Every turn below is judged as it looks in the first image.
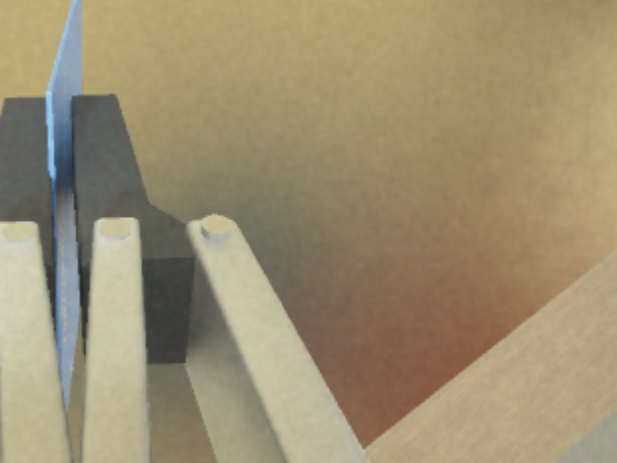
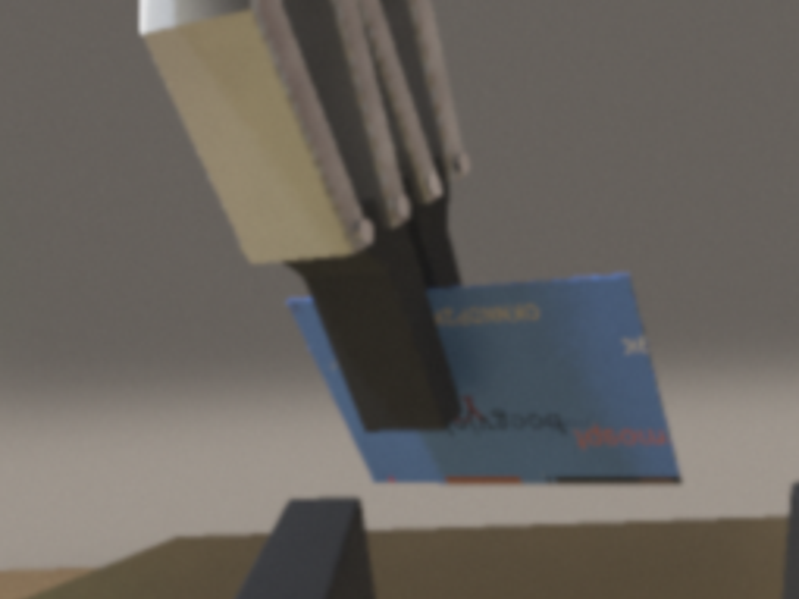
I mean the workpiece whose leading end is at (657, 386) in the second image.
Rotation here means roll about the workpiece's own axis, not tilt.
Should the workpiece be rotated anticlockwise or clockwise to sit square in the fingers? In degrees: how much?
8° anticlockwise
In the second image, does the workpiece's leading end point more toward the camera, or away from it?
toward
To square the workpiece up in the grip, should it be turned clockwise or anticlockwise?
anticlockwise
